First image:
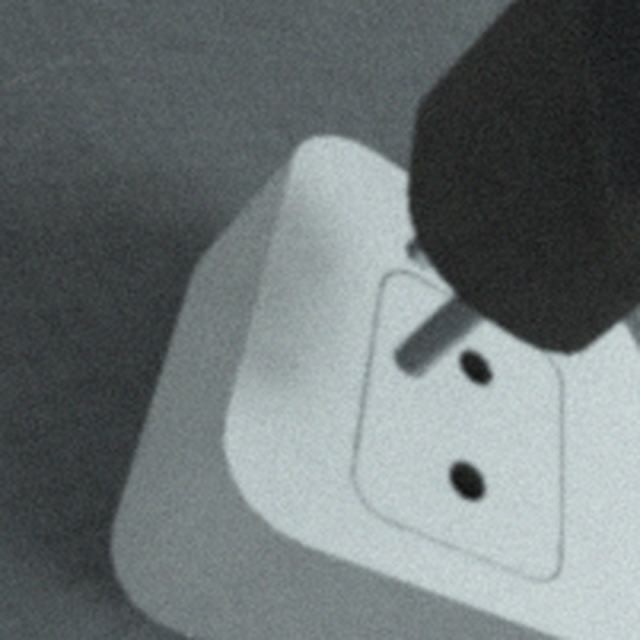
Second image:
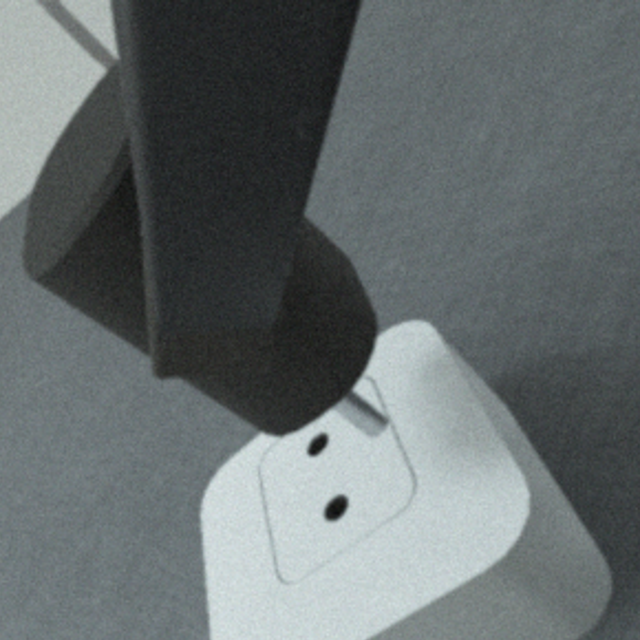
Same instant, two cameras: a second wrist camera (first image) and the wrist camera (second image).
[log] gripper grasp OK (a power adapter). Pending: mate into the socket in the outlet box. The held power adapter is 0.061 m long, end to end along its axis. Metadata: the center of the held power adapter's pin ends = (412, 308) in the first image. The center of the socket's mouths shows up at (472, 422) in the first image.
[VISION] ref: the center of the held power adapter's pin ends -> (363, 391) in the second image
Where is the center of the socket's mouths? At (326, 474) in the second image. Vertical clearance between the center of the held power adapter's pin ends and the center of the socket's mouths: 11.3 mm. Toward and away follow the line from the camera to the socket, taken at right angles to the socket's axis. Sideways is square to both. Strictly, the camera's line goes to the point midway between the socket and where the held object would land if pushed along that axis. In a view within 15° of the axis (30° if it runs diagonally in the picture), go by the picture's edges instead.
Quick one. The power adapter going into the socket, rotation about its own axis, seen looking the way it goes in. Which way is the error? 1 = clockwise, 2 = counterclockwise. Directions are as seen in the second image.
1
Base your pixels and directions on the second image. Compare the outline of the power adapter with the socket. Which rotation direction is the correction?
Counterclockwise
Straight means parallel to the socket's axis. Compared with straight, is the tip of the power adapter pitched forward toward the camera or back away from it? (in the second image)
The tip is pitched back away from the camera.
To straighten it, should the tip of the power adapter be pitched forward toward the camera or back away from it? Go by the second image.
The tip should be pitched forward toward the camera.
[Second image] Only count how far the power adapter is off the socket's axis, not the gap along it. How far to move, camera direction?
7.1 mm away from the camera.
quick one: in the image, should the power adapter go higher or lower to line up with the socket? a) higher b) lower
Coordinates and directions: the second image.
b
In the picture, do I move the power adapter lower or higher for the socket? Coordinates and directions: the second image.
Move it lower in the picture.
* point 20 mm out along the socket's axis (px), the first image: (573, 347)
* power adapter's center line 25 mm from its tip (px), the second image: (267, 312)
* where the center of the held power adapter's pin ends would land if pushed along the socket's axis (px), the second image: (401, 425)
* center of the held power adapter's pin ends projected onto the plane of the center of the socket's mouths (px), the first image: (358, 355)
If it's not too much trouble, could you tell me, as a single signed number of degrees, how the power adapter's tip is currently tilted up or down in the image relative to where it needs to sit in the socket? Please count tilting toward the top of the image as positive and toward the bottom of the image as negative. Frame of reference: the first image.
-2°
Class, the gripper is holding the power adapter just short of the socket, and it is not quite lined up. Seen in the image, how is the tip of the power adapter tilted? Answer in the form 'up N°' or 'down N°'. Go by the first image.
down 2°
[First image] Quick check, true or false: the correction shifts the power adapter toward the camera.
False
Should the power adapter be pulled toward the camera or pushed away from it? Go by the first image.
pushed
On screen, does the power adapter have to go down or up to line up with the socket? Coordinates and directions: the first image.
Down
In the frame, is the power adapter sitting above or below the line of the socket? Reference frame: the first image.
Above
